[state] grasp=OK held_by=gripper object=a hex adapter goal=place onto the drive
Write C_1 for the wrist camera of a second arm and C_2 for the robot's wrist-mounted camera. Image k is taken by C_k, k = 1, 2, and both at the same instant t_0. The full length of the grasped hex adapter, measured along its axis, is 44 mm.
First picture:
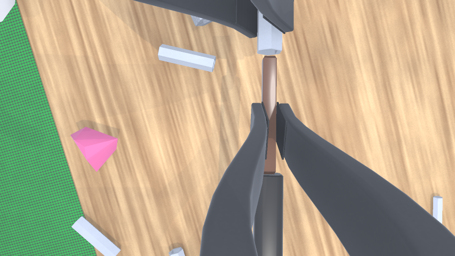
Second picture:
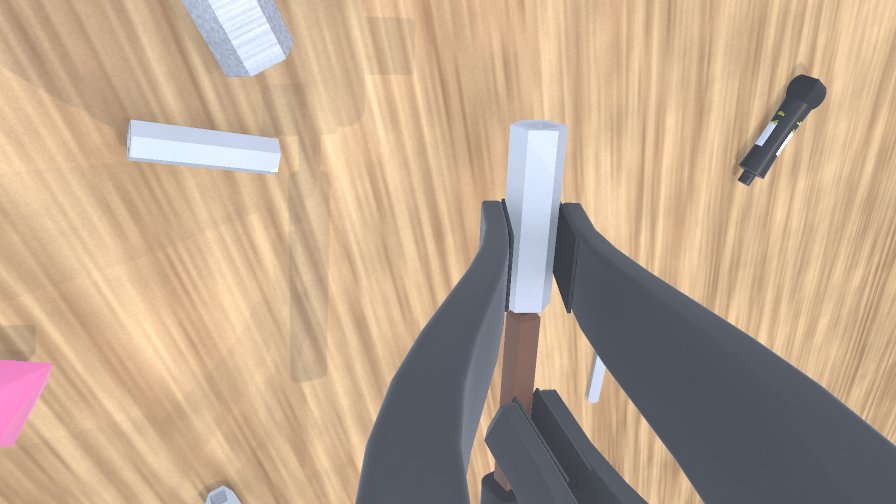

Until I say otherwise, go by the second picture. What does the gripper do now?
It's lined up and straight, so push it straight on.
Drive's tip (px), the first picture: (269, 56)
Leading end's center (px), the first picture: (269, 52)
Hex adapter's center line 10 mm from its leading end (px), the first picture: (269, 31)
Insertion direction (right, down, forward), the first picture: [-0.01, 1.00, -0.03]
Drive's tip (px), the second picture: (523, 310)
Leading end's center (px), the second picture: (524, 302)
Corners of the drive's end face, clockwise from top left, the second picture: (509, 308), (525, 304), (538, 312), (521, 317)
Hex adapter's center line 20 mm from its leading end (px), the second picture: (530, 226)
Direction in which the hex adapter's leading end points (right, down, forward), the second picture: [-0.03, 0.92, 0.39]
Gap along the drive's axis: 2.2 mm
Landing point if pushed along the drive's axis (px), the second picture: (523, 310)
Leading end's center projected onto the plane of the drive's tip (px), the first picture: (269, 56)
